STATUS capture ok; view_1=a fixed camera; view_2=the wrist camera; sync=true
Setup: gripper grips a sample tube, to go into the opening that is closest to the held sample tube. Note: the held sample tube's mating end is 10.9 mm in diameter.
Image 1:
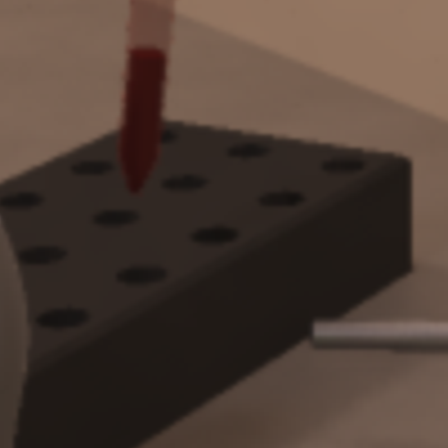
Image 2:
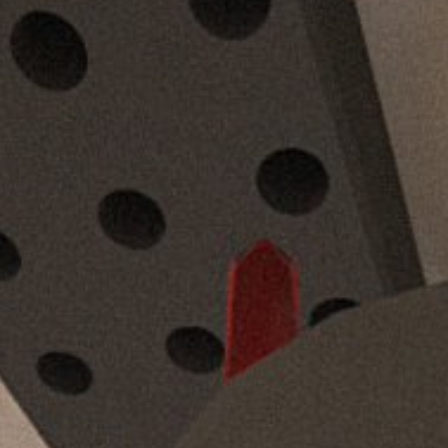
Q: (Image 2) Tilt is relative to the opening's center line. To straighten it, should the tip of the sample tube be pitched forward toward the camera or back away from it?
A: The tip should be pitched forward toward the camera.

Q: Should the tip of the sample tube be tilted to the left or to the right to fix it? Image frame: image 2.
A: The tip should be tilted to the right.

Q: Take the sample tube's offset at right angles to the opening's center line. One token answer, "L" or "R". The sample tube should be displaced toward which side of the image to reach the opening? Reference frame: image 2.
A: R
